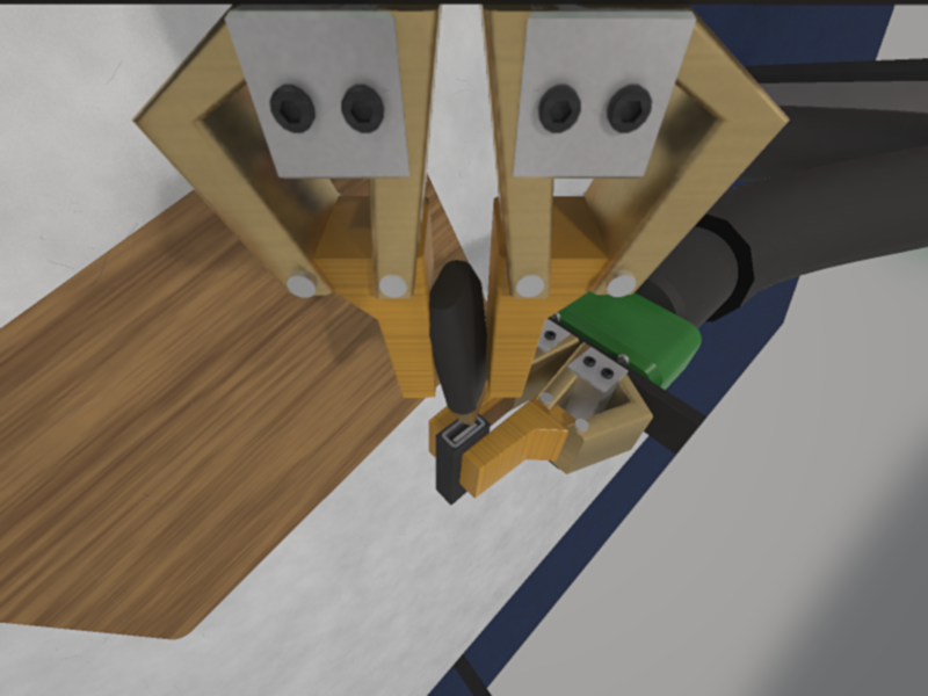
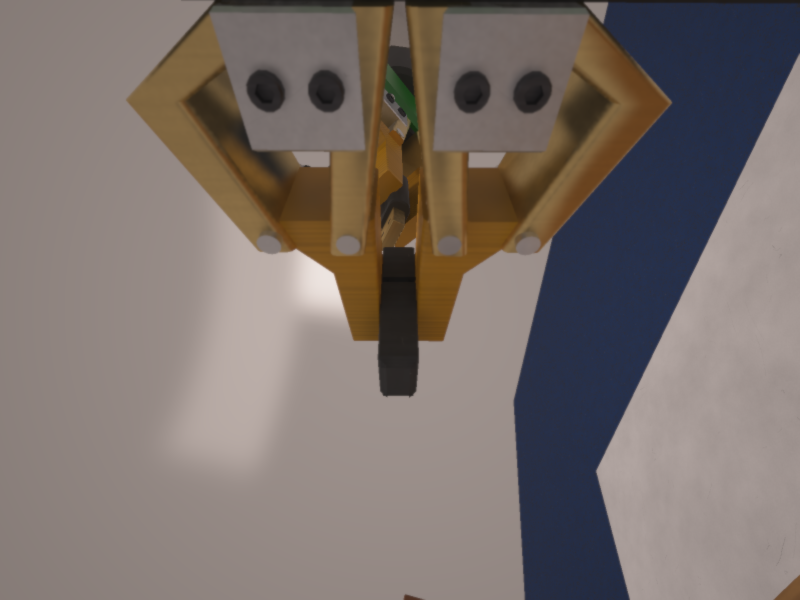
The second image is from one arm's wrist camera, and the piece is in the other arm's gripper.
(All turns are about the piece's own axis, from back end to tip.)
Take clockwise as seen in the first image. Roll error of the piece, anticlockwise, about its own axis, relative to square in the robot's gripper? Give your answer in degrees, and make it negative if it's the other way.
-21

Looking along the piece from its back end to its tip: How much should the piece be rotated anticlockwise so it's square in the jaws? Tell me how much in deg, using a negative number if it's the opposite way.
21

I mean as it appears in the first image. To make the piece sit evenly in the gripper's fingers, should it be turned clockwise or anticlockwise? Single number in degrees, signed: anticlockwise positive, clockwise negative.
21

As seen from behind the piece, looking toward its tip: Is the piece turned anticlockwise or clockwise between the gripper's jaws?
clockwise

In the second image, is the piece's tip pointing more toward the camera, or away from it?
toward

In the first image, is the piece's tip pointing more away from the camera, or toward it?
away
